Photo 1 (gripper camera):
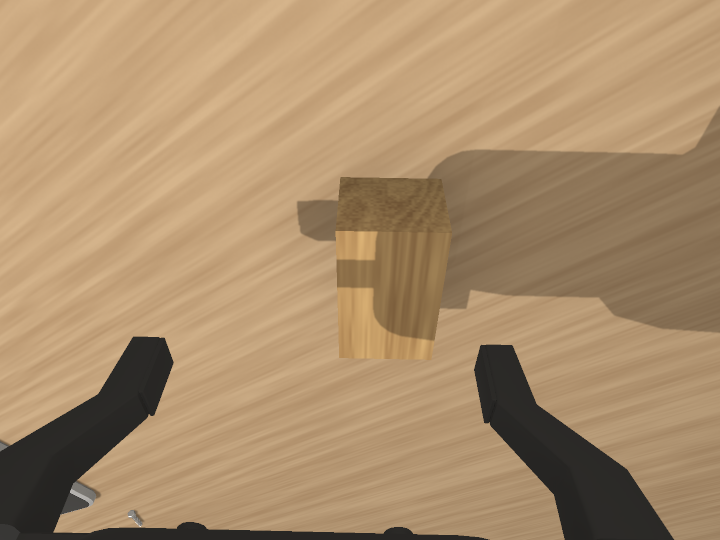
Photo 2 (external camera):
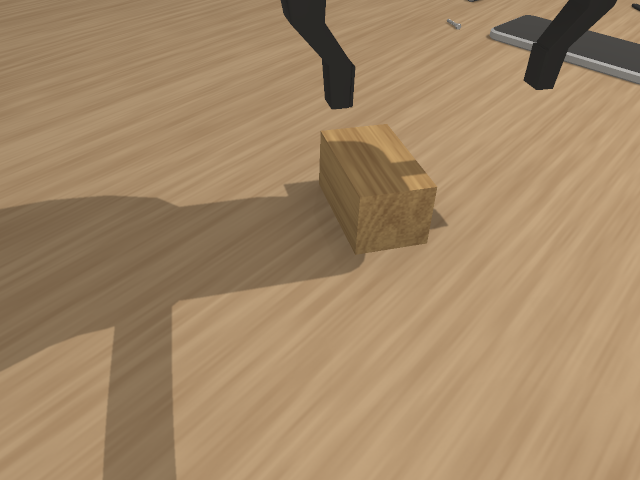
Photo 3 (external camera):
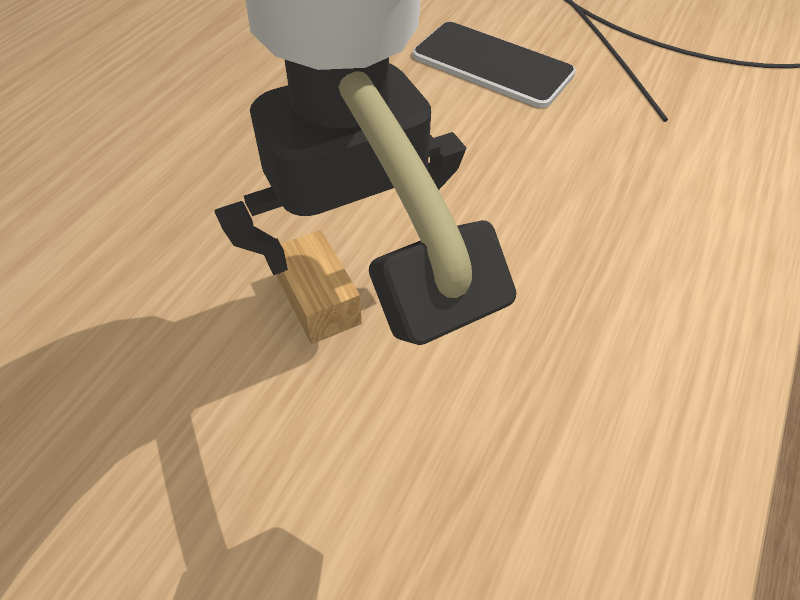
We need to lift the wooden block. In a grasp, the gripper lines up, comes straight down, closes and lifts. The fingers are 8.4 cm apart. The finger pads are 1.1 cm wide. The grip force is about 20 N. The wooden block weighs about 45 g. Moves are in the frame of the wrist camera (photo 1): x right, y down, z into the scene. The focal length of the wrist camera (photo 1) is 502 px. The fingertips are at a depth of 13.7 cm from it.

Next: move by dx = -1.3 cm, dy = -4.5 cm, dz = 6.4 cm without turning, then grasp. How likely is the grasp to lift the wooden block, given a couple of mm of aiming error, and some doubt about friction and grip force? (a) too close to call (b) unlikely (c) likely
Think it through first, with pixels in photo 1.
Open fingertips: [198, 212] and [407, 217]
Their height above the table: -0.6 cm
Way in: a finger hits the wooden block at [415, 270].
Answer: b

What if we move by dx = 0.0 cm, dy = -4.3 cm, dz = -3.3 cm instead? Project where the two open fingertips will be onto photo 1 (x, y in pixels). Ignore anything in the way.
[108, 168] and [514, 177]

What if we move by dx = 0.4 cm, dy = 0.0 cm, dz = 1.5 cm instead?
[203, 341] and [479, 348]

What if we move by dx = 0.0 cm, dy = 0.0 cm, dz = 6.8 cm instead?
[232, 323] and [437, 328]

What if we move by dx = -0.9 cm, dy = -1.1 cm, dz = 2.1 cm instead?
[165, 303] and [432, 309]
